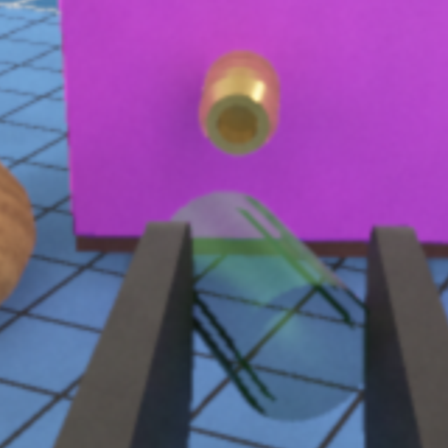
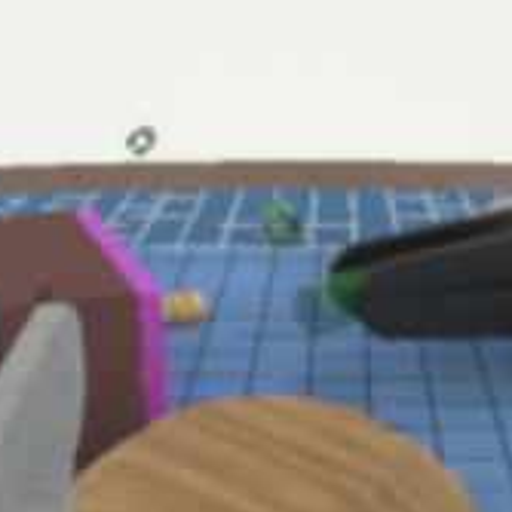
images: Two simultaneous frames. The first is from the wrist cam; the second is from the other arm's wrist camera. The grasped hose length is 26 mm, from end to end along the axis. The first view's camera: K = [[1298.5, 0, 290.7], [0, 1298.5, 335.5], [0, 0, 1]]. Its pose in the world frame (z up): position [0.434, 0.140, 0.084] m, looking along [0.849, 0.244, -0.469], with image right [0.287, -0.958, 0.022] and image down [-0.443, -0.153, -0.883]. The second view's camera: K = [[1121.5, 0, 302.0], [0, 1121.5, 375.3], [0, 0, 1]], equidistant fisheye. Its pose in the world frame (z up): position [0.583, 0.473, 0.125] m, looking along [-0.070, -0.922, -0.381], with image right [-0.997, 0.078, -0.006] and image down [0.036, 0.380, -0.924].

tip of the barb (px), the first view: (237, 124)
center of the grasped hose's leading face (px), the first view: (218, 252)
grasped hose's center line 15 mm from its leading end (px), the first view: (265, 307)
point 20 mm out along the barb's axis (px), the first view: (231, 180)
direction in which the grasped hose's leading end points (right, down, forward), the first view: [-0.36, -0.42, 0.83]
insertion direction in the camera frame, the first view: [0.00, -0.47, 0.88]
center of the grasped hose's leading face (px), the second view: (309, 311)
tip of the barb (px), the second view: (201, 309)
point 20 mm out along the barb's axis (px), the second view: (272, 299)
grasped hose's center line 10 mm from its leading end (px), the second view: (336, 302)
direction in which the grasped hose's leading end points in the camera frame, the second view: [-0.74, 0.28, -0.61]
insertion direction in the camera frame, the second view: [-0.93, 0.14, -0.33]
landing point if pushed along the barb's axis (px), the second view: (202, 325)
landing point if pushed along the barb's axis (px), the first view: (230, 156)

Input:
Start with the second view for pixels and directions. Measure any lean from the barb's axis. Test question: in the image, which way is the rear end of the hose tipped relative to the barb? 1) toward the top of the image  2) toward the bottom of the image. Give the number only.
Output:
1

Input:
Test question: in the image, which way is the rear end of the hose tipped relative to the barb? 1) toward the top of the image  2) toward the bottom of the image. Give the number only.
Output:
1

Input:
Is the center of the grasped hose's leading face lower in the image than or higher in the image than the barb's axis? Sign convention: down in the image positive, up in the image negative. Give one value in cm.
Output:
0.4

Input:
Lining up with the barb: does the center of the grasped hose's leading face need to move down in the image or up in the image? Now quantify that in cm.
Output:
up, 0.4 cm

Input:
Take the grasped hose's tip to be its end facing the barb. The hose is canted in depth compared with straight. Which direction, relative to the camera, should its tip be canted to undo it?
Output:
Away from the camera

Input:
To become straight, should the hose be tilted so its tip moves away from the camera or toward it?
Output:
It should be tilted so its tip moves away from the camera.

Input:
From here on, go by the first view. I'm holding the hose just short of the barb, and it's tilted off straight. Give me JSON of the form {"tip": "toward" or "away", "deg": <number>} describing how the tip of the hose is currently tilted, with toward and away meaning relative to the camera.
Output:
{"tip": "away", "deg": 4}

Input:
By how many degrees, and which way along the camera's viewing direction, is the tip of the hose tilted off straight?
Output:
4° away from the camera
